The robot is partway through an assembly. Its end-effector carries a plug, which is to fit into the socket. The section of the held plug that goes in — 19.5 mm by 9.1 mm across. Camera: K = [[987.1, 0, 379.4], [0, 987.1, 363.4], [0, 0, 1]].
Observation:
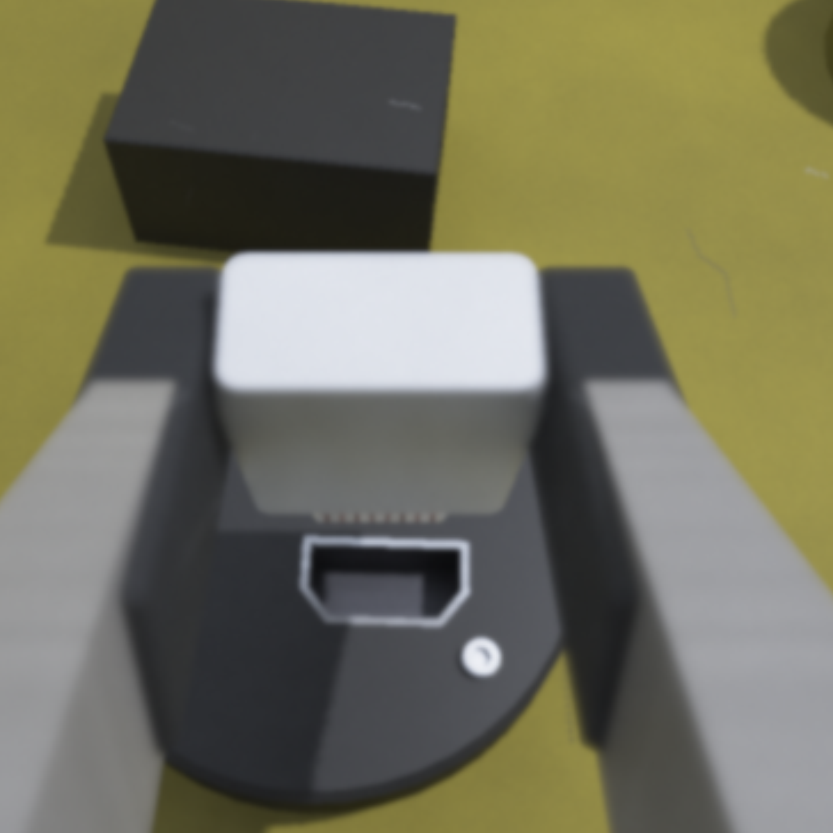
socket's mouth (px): (384, 580)
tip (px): (379, 483)
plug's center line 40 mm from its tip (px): (379, 332)
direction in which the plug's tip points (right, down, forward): [0.00, 0.41, 0.91]
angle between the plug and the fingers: 61°
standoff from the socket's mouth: 21 mm
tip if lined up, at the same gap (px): (388, 519)
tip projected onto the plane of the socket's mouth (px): (377, 548)
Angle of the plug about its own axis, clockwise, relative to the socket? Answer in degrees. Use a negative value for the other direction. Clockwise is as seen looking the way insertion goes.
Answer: -2
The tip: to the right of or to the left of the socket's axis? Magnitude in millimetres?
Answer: left, 1 mm
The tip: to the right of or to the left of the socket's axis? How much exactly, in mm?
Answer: left, 1 mm
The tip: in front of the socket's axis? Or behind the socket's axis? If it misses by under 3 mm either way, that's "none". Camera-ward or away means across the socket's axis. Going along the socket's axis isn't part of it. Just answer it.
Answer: behind
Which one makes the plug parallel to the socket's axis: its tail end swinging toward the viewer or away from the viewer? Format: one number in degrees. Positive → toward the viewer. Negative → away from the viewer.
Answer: -7
